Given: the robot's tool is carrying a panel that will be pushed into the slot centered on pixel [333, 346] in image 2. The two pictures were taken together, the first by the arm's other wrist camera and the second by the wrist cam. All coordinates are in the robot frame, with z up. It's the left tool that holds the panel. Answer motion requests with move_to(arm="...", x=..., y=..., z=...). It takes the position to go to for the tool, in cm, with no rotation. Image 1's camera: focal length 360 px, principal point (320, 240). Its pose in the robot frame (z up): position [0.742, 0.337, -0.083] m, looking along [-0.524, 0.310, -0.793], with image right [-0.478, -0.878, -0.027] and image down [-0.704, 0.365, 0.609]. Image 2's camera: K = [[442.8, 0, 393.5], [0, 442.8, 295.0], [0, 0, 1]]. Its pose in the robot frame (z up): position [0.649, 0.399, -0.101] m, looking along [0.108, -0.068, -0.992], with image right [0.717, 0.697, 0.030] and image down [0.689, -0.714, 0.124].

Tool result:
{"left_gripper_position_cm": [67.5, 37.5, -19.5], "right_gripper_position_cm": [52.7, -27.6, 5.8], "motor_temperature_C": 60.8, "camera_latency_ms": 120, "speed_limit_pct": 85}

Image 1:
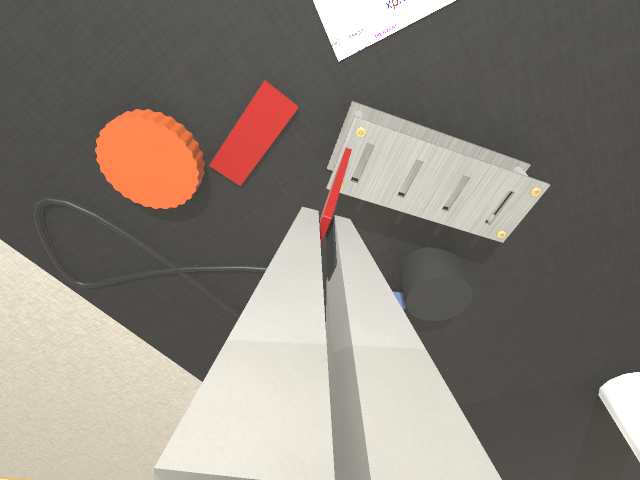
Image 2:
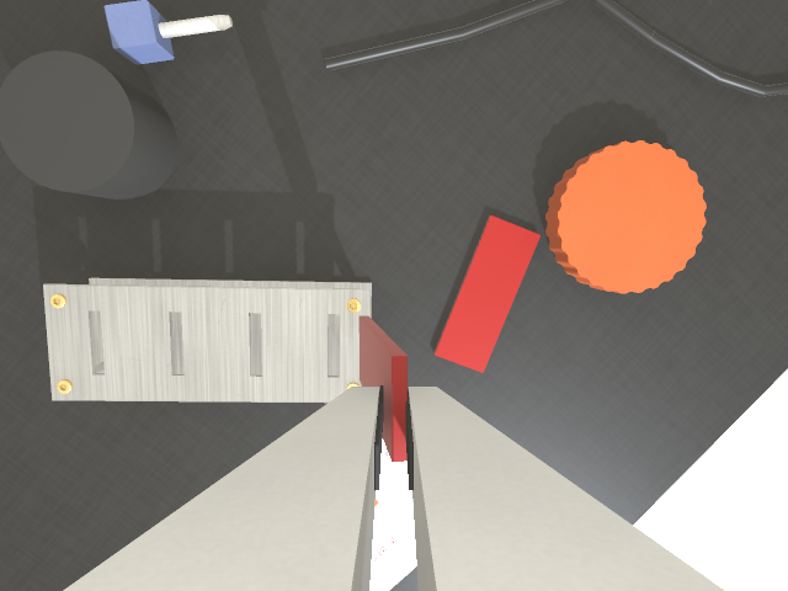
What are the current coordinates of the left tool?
[67.5, 37.5, -19.5]

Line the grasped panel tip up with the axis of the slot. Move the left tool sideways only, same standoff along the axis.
move_to(arm="left", x=66.8, y=36.6, z=-19.5)

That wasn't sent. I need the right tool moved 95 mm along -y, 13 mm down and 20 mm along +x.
move_to(arm="right", x=54.7, y=-37.1, z=4.5)

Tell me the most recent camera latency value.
120 ms
